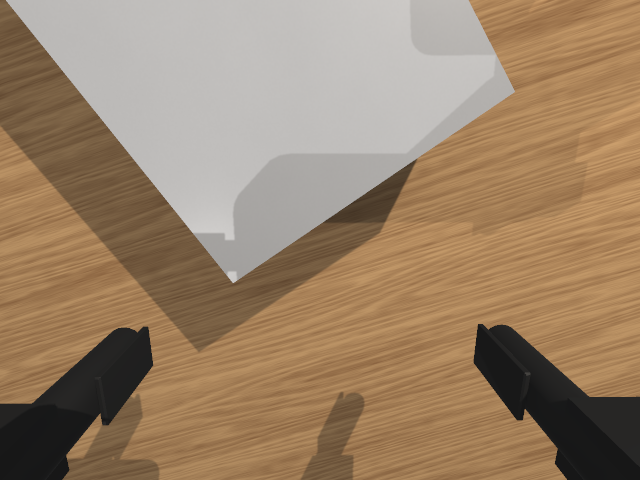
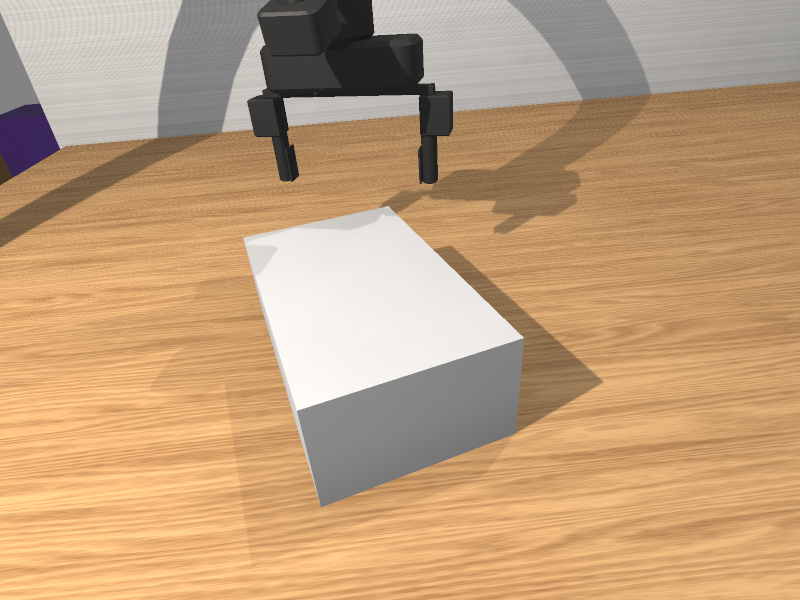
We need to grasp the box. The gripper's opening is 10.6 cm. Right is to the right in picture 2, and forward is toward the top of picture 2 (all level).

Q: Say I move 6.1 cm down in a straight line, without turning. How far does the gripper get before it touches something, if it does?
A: All the way
